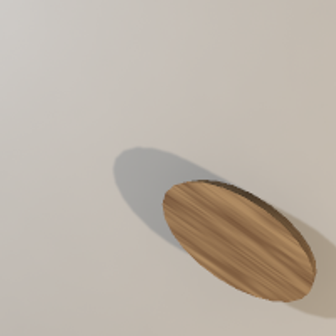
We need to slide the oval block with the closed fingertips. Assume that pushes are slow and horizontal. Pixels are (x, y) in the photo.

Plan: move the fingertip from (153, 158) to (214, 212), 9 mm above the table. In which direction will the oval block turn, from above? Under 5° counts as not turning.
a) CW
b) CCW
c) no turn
c
